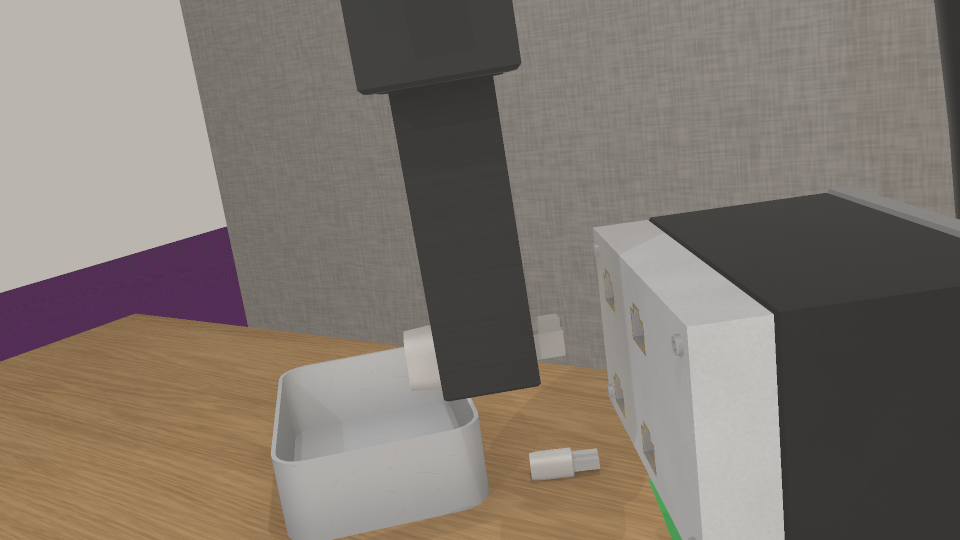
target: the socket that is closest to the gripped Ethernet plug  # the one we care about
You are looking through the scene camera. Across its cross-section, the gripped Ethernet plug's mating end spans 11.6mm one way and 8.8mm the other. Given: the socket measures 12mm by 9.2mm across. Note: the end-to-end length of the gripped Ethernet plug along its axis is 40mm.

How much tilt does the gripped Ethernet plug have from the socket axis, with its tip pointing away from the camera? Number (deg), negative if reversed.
+2

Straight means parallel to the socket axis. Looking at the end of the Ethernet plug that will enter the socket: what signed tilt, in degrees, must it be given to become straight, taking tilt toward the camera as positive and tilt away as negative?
2°

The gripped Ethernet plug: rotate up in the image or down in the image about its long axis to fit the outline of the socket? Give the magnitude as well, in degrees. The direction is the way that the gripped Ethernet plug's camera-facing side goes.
down, 2 degrees

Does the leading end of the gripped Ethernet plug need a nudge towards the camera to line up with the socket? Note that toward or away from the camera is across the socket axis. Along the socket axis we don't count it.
yes

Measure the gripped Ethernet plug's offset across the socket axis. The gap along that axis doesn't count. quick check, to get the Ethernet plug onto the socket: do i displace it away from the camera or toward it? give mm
toward the camera, 7.2 mm

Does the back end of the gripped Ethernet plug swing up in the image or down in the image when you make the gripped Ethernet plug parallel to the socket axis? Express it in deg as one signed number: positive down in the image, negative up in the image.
-1

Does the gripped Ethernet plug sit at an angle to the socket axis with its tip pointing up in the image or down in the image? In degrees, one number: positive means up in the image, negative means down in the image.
+1

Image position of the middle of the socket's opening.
(637, 330)

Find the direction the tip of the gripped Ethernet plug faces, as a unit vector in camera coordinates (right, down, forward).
[0.99, -0.15, 0.05]

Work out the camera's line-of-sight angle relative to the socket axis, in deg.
79 degrees

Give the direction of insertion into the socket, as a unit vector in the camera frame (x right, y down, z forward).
[0.99, -0.14, 0.01]

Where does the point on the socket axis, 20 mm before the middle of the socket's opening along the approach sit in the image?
(558, 342)

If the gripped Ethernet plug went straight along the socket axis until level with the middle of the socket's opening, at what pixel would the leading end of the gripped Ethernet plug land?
(631, 326)

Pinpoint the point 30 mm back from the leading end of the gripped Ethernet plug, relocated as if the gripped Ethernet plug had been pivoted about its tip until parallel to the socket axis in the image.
(444, 352)
